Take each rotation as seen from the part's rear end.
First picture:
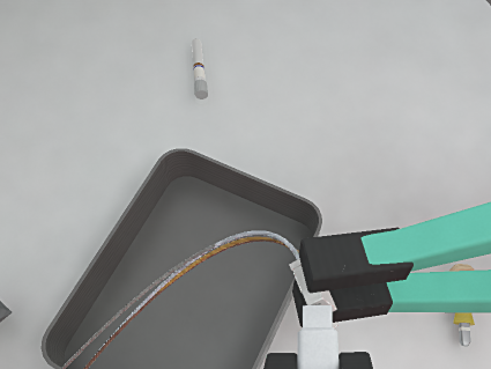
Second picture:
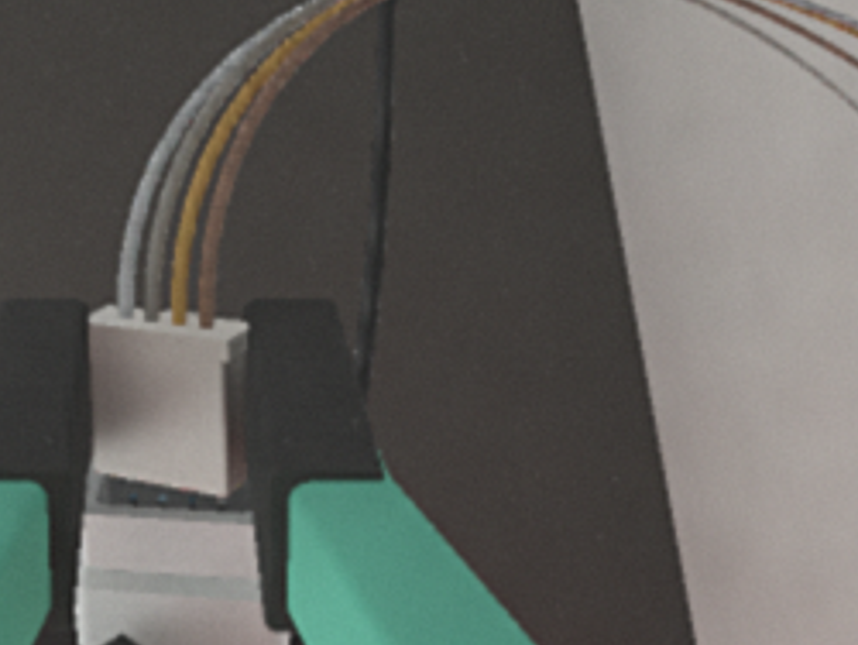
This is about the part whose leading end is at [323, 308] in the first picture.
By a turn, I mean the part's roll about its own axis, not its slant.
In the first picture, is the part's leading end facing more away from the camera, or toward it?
toward

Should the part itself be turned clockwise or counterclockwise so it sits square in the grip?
counterclockwise
